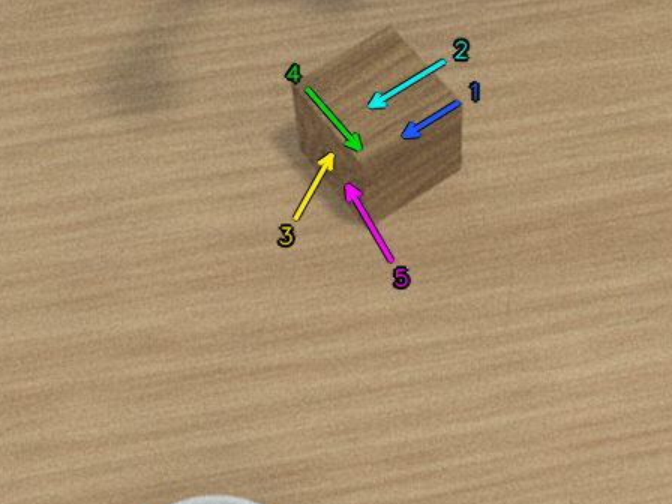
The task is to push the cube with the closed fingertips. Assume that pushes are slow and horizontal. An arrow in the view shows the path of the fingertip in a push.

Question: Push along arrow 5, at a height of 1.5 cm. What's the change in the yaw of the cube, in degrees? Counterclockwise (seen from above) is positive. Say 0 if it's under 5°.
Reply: -32
